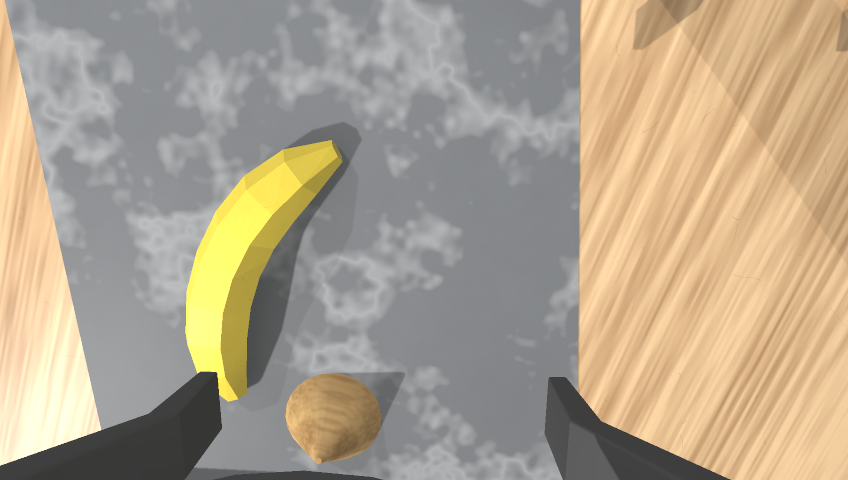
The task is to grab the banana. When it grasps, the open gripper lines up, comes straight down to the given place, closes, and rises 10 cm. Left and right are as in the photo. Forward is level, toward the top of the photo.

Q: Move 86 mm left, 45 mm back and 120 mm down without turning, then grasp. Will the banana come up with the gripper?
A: Yes

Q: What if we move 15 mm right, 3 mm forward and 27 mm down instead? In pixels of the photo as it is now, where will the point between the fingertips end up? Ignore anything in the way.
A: [443, 343]

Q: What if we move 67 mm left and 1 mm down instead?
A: [95, 399]

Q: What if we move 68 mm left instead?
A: [88, 401]

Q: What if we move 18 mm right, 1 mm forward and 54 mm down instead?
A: [451, 314]

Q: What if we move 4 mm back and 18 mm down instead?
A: [389, 381]

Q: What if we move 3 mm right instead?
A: [396, 403]
